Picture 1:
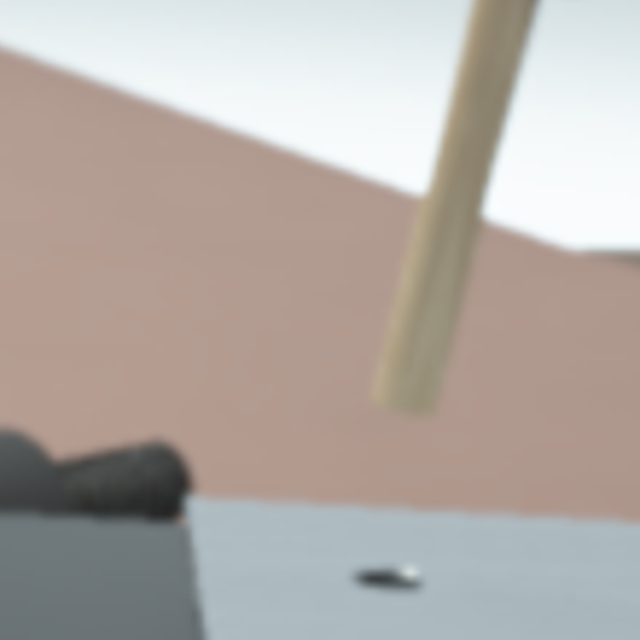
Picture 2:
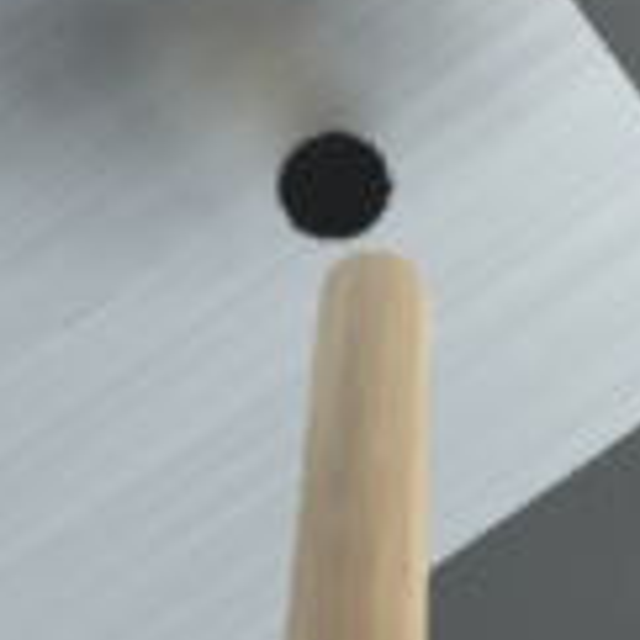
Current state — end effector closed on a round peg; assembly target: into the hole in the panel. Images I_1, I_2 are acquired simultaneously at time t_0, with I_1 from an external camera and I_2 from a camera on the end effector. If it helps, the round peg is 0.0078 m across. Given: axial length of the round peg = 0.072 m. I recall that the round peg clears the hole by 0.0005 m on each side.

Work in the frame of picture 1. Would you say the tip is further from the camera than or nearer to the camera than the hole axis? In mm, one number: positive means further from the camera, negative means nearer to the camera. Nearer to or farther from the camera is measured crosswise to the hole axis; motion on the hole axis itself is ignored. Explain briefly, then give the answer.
Picture 1: tip at (402, 407), hole at (388, 578)
Picture 2: tip at (374, 301), hole at (335, 188)
Let g be the gap along the axis, d the offset away from picture 1's camera, and s the offset to the right in picture 1
s ≈ -0.1 mm
In picture 1 it looks 20.7 mm out along the axis: 0.96 g + 0.29 d = 20.7
In picture 2 it looks 8.3 mm out along the axis: 0.3 g + 0.93 d + 0.23 s = 8.3
Solving: g = 20.9 mm, d = 2.2 mm
Final answer: 2.2

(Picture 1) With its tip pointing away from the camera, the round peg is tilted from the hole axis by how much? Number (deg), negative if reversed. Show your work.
If it were straight, the round peg would be seen about 76° from end-on
It's seen about 79° from end-on
Its back end leans 79 - 76 = 3° further from the camera, so its tip points nearer to the camera
Final answer: -3

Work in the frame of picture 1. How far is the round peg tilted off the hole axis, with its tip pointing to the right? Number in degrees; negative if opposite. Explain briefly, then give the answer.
Tip at (402, 407)
30 mm back along its center line: (464, 165)
If it were straight, that would be at (425, 161)
The difference has a component of 39.3 px to the right
At about 8.51 px/mm, that's 39.3 / 8.51 = 4.6 mm
Its back end leans asin(4.6 / 30) = 9° that way, so its tip points to the left
Final answer: -9

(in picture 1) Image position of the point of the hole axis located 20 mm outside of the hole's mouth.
(402, 419)

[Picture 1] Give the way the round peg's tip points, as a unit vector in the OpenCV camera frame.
[-0.22, 0.95, 0.23]

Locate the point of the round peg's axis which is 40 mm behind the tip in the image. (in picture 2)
(356, 612)

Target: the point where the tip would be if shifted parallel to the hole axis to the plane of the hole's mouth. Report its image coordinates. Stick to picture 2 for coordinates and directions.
(349, 212)

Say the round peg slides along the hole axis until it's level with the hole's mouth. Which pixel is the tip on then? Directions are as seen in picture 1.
(387, 573)
